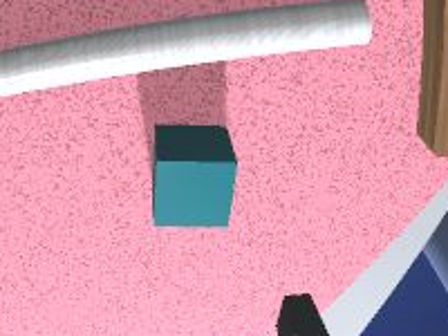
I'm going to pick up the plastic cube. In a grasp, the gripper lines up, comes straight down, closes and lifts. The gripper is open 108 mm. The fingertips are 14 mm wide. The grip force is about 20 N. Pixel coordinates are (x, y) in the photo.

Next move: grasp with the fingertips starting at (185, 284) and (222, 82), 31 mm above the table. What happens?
It's held firmly, and lifts cleanly.
